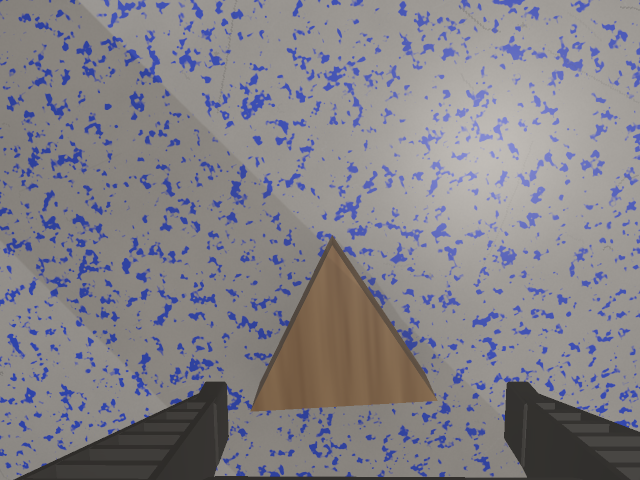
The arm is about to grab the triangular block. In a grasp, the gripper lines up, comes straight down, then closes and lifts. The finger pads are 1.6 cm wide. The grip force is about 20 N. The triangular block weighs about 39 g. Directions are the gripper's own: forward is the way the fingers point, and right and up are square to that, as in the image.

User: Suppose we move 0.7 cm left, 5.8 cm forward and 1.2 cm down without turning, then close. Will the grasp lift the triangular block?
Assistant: Yes.
